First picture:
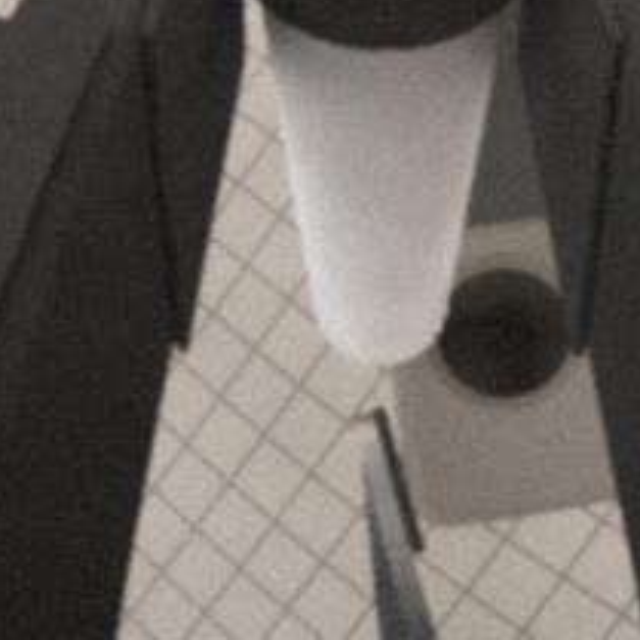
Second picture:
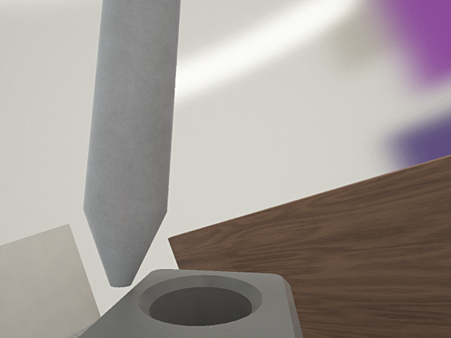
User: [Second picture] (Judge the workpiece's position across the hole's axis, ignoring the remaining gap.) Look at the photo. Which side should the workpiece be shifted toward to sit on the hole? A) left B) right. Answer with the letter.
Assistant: B
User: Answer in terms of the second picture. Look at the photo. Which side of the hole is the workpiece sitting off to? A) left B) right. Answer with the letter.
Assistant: A
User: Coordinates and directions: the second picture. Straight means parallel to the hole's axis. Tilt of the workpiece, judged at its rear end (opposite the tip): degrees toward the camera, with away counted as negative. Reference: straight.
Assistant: -5°
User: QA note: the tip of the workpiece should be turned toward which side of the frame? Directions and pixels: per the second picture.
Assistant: Right
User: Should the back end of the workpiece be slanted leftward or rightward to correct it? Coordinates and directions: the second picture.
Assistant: It should be slanted leftward.
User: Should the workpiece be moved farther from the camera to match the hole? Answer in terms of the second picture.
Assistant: No
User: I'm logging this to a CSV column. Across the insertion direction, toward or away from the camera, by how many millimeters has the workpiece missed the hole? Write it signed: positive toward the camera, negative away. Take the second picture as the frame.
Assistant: -8.0
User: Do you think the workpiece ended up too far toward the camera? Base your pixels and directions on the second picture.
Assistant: No
